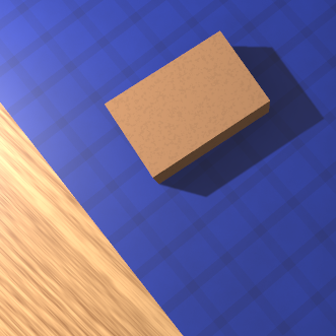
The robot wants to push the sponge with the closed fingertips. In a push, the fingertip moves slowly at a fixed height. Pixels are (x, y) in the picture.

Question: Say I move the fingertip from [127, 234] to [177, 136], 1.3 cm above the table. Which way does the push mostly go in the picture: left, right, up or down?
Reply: up

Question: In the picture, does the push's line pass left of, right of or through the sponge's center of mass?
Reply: Through it

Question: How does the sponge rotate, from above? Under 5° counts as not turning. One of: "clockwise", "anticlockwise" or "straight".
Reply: straight
